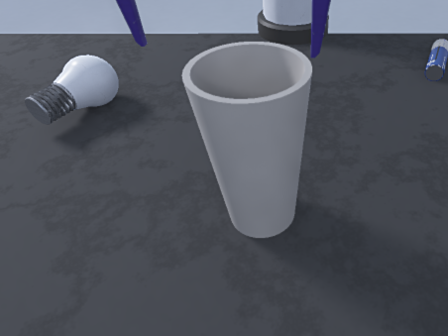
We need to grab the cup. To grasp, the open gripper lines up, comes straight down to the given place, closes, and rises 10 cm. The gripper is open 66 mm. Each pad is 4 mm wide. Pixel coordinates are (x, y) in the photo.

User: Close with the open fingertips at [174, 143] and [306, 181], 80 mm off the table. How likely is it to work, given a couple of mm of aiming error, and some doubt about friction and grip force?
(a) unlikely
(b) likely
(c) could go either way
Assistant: a
